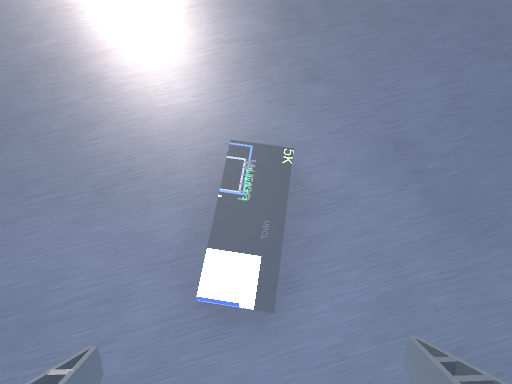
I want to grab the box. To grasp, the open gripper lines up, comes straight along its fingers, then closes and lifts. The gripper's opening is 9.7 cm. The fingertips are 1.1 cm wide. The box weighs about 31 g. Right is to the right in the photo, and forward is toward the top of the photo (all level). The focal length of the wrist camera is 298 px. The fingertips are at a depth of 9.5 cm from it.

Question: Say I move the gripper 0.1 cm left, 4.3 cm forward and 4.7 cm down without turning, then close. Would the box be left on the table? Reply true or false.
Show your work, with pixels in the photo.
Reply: Open fingertips: (158, 252) and (345, 247)
Their height above the table: 4.0 cm
Way in: clear.
Between the pads: nothing. They close 0.7 cm short of it.
Answer: true

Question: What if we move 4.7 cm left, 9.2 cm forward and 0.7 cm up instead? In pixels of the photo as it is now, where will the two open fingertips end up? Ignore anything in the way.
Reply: (22, 108) and (258, 103)

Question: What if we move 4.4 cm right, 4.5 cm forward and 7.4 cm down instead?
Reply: (247, 258) and (406, 254)
